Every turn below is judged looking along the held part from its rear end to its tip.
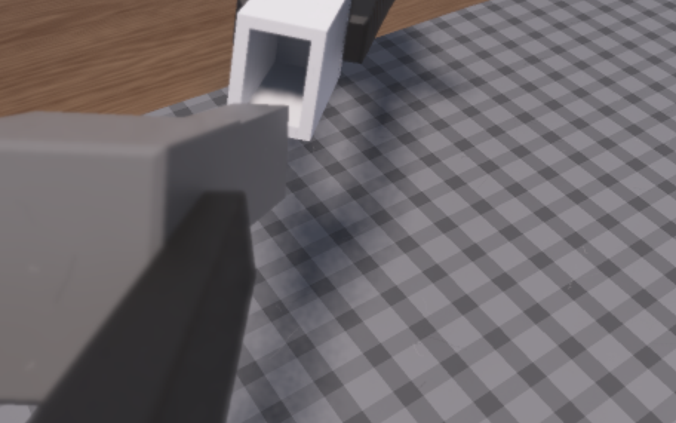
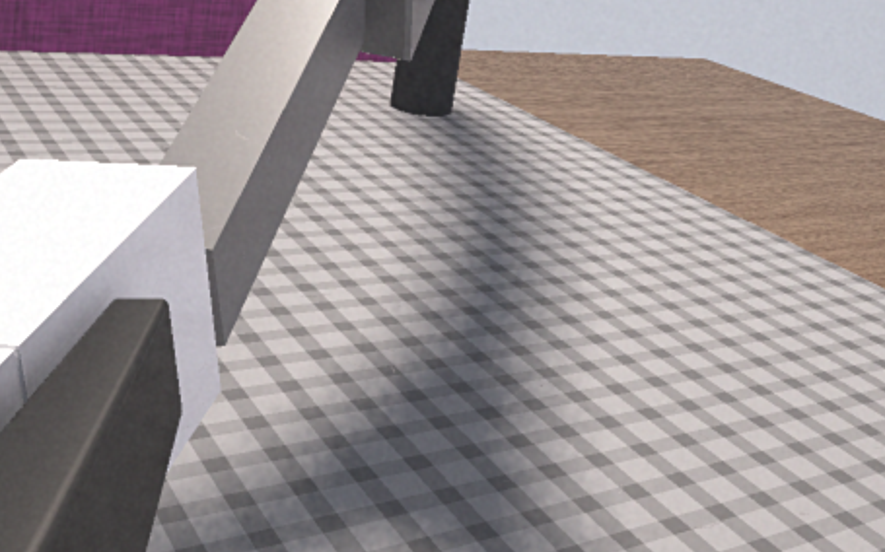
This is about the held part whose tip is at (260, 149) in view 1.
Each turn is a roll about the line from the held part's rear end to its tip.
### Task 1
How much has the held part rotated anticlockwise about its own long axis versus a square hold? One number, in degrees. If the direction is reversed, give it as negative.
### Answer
-3

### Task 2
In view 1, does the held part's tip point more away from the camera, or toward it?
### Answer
Away
